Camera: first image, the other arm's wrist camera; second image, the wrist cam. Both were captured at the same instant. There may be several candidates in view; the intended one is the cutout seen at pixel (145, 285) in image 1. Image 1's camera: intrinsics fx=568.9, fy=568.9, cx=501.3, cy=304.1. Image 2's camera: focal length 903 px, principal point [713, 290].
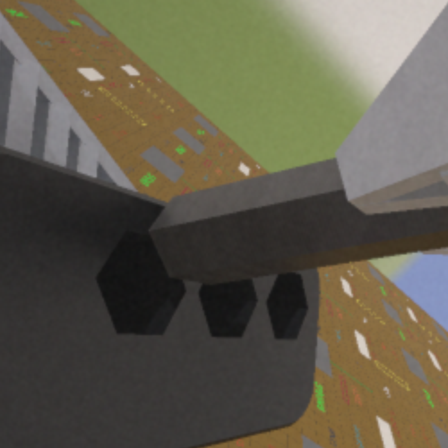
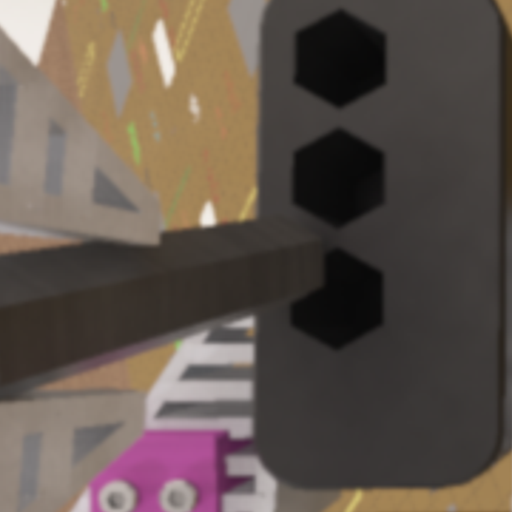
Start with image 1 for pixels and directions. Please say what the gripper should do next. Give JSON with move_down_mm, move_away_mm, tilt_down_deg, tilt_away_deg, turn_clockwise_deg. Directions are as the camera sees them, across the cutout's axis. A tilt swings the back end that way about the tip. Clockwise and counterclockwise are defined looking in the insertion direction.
{"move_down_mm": 5.7, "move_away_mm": -5.9, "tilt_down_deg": 8, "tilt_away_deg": 11, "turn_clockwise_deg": -3}
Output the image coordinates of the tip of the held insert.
[192, 241]
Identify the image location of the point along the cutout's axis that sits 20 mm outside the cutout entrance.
[292, 289]
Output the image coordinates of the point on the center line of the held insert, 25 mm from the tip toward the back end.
[346, 211]
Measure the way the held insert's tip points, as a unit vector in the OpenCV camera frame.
[-0.93, 0.10, 0.36]
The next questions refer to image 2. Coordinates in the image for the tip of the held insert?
[283, 260]
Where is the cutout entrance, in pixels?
[337, 298]
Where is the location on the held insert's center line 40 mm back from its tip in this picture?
[50, 315]
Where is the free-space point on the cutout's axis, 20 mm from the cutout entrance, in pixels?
[275, 291]
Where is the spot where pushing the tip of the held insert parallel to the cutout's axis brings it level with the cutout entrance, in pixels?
[289, 261]
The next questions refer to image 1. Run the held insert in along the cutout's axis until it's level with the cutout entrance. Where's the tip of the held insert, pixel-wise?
[179, 241]
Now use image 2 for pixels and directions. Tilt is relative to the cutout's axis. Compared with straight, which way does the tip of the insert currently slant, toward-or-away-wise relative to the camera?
Toward the camera
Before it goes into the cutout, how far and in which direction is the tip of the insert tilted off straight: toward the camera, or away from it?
5° toward the camera
